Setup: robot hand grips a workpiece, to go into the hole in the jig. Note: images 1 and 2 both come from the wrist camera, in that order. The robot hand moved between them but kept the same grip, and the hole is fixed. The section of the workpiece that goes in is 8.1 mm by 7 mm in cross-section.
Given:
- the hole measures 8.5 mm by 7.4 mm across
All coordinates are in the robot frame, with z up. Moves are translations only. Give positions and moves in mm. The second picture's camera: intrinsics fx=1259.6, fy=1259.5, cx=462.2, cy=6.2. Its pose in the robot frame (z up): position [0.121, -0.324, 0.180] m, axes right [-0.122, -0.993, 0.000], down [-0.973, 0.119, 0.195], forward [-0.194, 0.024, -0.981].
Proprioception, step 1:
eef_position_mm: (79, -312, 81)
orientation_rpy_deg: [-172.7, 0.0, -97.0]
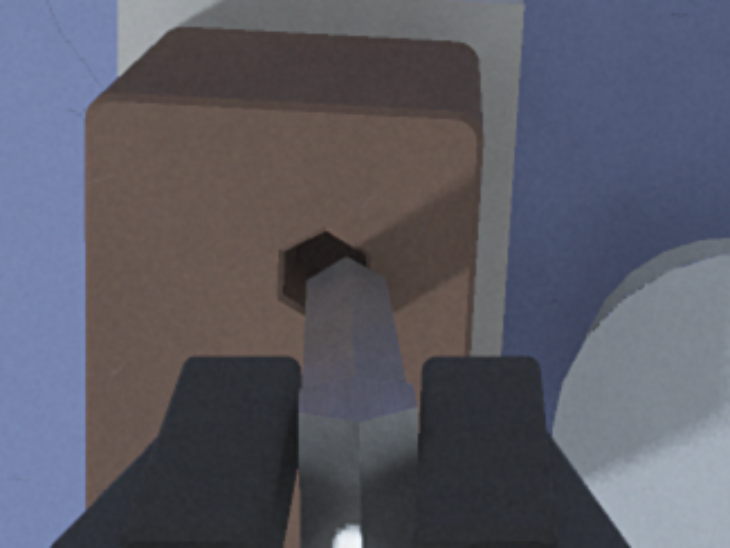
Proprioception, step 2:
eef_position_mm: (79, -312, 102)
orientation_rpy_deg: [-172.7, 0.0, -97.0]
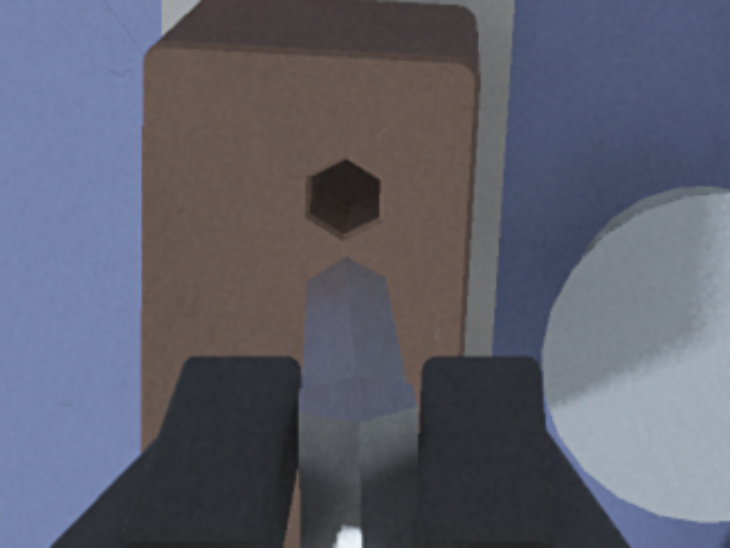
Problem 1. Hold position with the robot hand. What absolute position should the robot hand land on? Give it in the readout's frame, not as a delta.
(79, -312, 102)
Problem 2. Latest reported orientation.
[-172.7, 0.0, -97.0]
